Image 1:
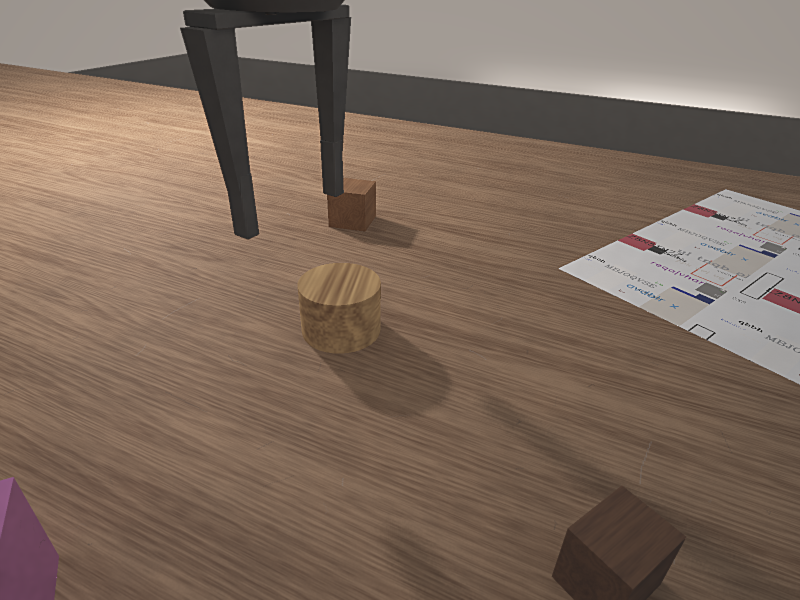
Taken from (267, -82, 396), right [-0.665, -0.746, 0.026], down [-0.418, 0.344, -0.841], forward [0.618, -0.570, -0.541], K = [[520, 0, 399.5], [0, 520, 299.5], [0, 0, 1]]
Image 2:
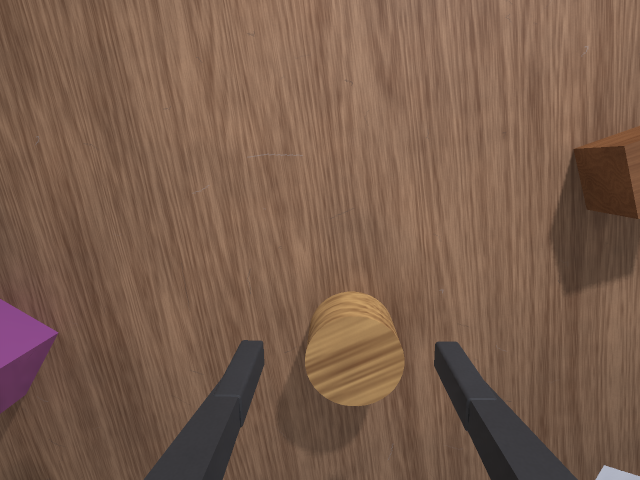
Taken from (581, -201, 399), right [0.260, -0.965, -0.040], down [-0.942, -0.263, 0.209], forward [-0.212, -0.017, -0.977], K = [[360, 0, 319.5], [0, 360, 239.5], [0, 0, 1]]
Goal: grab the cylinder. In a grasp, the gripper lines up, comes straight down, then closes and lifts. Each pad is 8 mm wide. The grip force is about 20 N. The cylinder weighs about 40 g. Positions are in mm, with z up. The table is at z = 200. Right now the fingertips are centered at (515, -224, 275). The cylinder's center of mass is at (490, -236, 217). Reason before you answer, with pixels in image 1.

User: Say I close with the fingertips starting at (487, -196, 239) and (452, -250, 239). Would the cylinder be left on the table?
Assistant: Open fingertips: (282, 300) and (398, 293)
Their height above the table: 39 mm
Way in: clear.
Between the pads: nothing. They close 5 mm short of it.
Answer: Yes
